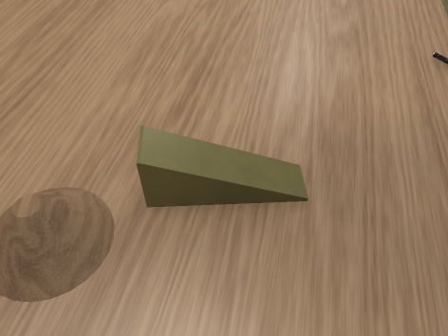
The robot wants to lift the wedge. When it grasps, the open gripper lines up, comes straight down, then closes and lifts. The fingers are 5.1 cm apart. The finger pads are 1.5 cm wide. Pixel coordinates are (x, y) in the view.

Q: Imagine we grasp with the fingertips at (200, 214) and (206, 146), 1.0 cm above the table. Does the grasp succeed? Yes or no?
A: Yes
